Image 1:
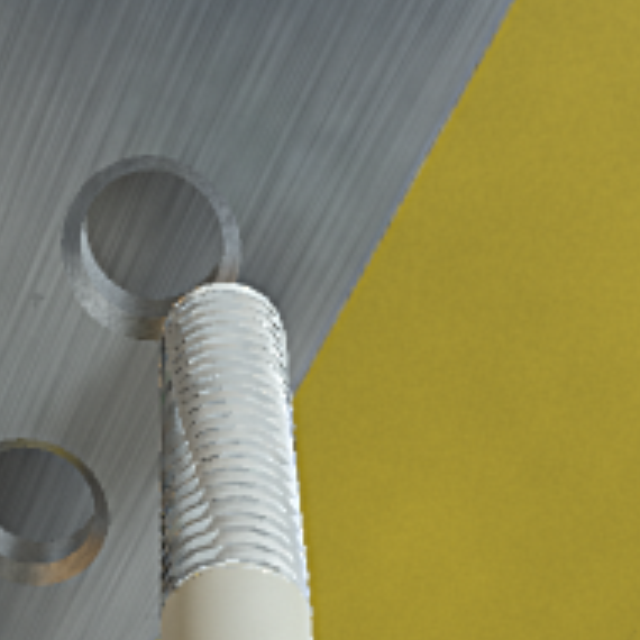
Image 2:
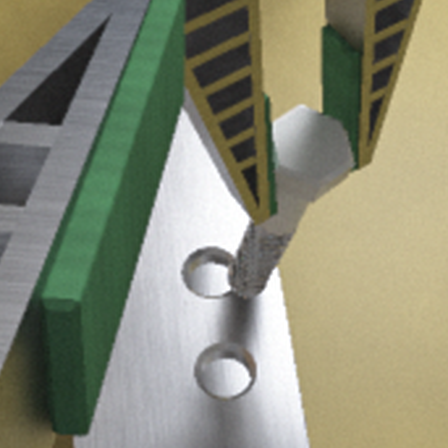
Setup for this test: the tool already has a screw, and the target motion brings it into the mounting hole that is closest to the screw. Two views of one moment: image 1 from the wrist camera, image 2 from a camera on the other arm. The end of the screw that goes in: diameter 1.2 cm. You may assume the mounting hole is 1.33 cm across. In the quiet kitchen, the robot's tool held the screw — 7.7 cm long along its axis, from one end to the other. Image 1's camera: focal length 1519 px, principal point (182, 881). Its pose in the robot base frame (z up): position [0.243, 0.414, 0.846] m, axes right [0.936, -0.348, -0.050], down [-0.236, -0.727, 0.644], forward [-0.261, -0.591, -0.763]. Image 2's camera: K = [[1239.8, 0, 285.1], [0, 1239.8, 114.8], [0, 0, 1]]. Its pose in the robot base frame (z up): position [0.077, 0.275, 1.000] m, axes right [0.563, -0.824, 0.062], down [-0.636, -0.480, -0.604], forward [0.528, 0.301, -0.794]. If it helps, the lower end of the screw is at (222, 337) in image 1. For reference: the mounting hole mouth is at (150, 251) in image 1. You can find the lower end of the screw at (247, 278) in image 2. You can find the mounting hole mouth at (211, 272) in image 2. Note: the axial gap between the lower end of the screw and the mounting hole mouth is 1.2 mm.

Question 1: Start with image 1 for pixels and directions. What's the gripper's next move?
Swing the screw's back end 5 deg left and 10 deg toward the camera, pivoting on its tip. Move the screw 0.0077 m left and 0.0064 m toward the camera. Then slide it straight in.
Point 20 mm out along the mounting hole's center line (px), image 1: (134, 331)
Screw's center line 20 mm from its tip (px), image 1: (228, 463)
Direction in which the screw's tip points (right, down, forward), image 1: [-0.01, -0.77, 0.64]
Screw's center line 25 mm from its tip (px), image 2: (265, 240)
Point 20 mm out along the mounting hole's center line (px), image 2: (212, 233)
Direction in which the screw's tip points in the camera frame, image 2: [-0.21, 0.50, 0.84]
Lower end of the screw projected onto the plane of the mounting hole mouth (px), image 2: (246, 280)
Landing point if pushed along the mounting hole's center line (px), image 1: (222, 333)

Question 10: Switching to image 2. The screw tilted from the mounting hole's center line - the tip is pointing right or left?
Left

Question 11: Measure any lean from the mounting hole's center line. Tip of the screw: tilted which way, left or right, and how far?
9° to the left
